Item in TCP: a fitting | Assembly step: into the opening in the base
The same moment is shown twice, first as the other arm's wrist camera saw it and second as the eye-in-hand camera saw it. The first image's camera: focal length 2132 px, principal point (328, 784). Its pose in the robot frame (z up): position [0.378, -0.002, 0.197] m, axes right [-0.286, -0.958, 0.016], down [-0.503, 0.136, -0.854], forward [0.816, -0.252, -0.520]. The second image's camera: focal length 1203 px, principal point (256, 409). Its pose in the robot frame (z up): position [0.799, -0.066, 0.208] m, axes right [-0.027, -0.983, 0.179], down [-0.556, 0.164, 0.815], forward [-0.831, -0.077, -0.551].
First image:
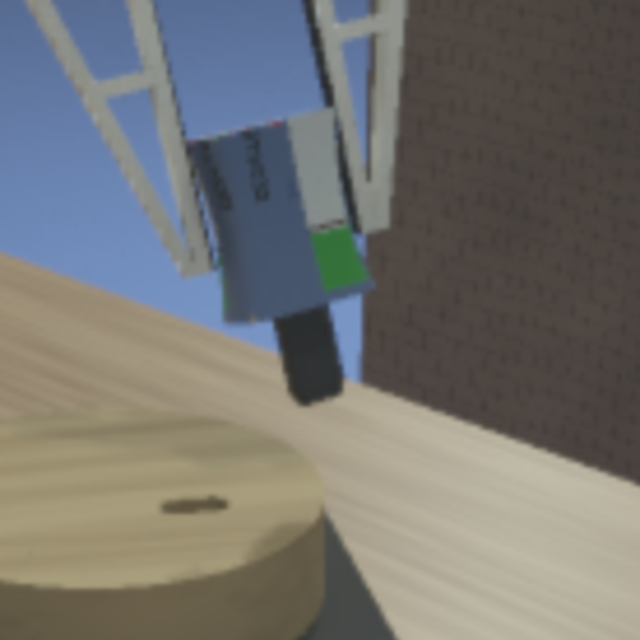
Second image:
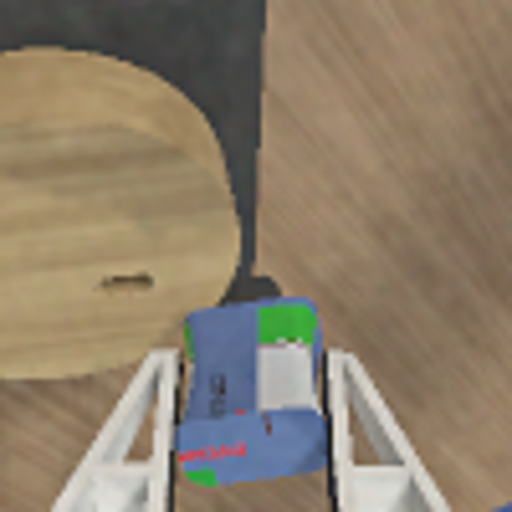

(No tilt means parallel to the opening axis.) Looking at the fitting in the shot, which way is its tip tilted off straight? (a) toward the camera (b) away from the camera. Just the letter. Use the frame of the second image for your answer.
b
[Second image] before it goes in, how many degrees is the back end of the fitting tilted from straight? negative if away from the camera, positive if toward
+15°
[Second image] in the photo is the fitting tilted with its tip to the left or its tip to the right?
right
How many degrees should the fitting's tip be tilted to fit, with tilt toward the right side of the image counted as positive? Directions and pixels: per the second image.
-9°
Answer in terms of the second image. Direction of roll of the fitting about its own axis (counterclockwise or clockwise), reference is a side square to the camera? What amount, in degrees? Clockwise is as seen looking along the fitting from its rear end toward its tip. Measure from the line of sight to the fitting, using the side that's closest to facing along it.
Can't tell exactly from this view: probably between 6° counterclockwise and 42° counterclockwise. I'd look again from closer, or from another side.
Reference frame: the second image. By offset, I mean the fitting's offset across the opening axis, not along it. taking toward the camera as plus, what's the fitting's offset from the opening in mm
+6.8 mm
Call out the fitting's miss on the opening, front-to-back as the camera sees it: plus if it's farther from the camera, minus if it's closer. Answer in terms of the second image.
-6.8 mm
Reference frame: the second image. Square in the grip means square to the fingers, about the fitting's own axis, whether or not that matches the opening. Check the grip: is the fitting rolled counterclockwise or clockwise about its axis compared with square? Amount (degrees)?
Unclear from this view: probably between 7° counterclockwise and 43° counterclockwise. A closer look or another angle would help.
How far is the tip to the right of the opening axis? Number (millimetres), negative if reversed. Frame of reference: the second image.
20.6
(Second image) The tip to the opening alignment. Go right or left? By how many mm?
20.6 mm left
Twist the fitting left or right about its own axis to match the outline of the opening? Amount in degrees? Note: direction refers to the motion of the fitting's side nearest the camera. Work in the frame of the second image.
Unclear from this view: somewhere between 4° right and 40° right. A closer look or another angle would help.
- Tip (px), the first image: (320, 400)
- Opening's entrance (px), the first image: (194, 505)
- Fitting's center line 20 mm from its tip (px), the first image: (288, 257)
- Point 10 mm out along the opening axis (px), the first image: (193, 436)
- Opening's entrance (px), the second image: (125, 286)
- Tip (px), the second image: (253, 283)
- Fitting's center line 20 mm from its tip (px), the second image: (253, 363)
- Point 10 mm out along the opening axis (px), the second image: (132, 332)
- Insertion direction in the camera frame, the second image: [-0.18, -0.82, 0.55]
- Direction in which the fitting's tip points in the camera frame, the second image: [0.00, -0.66, 0.75]
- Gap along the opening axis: 10.3 mm
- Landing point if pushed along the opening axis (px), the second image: (242, 236)
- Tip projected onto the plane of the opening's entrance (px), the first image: (319, 468)
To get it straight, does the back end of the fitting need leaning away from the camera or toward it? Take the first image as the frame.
Toward the camera
